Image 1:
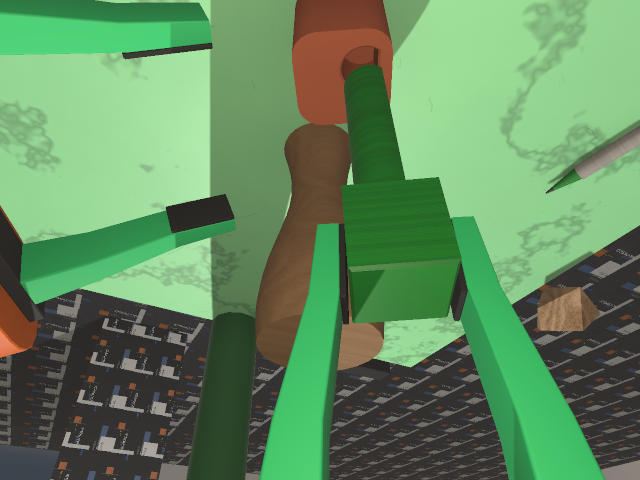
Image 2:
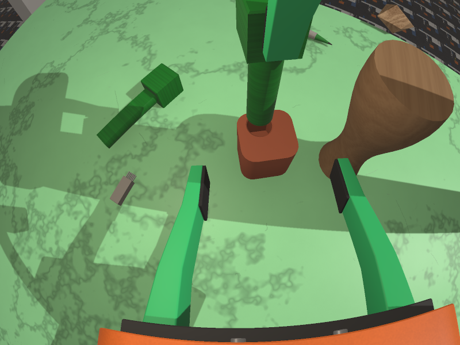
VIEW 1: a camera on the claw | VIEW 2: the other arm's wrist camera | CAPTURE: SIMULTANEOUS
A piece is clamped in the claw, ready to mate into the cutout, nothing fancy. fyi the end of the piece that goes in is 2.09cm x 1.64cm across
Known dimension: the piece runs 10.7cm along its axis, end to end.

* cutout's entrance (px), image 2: [259, 124]
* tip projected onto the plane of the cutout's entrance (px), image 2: [258, 124]
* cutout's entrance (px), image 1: [364, 70]
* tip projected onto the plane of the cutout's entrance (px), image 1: [365, 67]
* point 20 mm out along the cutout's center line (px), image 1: [367, 94]
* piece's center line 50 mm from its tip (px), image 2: [264, 71]
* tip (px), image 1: [367, 87]
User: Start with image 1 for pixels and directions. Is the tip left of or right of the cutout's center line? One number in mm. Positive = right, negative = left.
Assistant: 0
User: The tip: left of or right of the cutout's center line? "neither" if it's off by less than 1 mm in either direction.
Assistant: neither
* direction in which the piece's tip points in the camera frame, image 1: [-0.02, -0.77, 0.64]
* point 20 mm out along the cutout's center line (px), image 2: [261, 112]
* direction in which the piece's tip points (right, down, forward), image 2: [0.04, 0.33, 0.94]
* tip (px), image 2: [259, 114]
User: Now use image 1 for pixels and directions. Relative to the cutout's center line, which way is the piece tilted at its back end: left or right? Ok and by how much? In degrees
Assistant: right, 1°
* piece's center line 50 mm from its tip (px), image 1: [380, 163]
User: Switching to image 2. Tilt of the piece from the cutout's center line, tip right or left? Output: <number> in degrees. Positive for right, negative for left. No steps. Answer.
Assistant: 0
